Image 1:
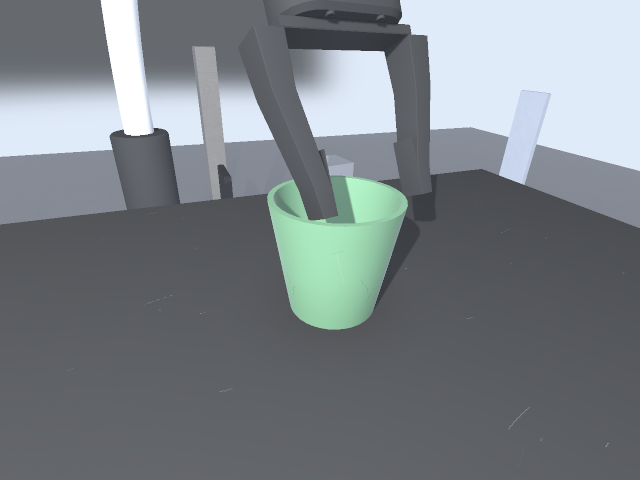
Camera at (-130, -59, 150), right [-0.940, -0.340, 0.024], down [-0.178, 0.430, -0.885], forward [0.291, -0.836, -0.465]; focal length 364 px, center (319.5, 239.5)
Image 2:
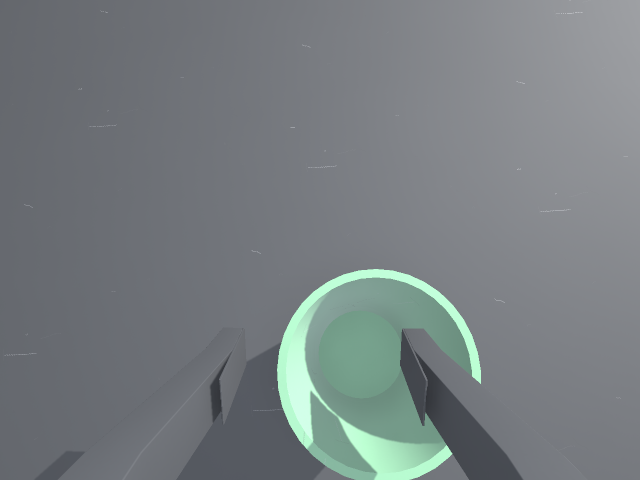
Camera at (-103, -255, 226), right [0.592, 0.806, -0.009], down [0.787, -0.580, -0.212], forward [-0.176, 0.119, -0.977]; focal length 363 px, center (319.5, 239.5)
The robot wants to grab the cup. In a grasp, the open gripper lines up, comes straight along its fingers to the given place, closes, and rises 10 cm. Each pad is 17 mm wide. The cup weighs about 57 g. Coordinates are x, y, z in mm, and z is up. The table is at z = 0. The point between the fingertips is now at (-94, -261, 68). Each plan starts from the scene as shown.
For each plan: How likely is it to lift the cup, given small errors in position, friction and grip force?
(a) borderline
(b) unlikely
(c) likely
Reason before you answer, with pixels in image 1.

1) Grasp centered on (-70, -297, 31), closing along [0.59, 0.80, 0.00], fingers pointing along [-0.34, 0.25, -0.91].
Open fingertips: (312, 240) and (381, 220)
Their height above the table: 31 mm
Way in: a finger hits the cup at (296, 195).
Answer: b

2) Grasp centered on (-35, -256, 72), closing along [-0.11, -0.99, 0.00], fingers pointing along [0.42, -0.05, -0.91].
Open fingertips: (250, 204) and (305, 173)
Their height above the table: 72 mm
Way in: clear.
The fingers overlap it by 6 mm from their tips.
They meet a corner or a slope.
That's too steep for friction to hold.
Answer: b
